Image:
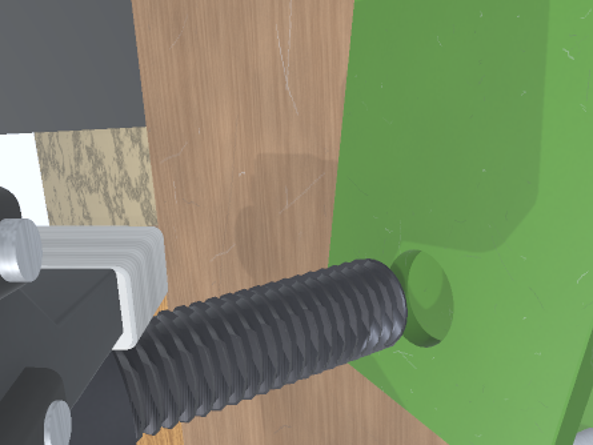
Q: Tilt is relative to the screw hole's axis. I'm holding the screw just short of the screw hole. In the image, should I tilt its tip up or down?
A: Down
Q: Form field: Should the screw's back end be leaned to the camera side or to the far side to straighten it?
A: The back end should be leaned 5° to the far side.
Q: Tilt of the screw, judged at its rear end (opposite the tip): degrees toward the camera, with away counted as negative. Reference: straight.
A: 5°
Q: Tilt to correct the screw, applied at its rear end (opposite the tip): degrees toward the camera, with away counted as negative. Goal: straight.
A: -5°
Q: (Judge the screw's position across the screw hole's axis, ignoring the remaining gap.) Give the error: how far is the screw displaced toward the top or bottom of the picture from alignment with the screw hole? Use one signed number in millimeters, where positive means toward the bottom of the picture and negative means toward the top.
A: -1.2 mm
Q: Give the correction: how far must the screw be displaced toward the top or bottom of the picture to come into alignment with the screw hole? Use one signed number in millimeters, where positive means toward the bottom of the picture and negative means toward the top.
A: +1.2 mm
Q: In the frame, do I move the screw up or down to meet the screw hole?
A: down
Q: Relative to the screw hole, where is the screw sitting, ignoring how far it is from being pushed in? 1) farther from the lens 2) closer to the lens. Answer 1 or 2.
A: 1
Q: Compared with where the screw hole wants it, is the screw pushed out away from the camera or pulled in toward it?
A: Pushed out
